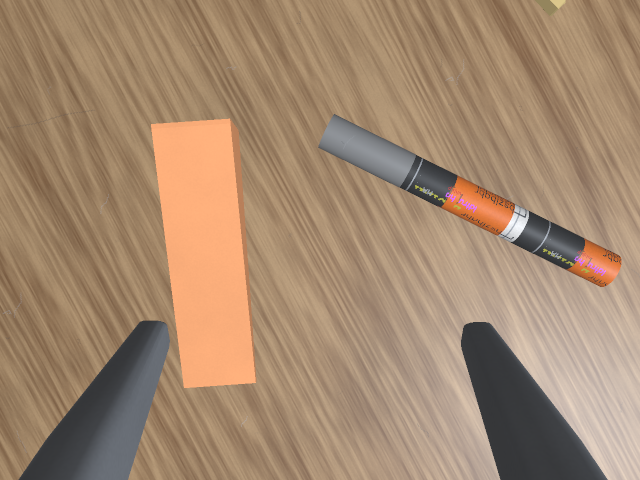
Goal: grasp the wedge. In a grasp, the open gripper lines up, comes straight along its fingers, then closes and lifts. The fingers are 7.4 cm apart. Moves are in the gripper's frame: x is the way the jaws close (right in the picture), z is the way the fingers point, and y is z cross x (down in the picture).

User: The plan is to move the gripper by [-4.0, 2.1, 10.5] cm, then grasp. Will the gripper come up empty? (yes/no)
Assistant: no
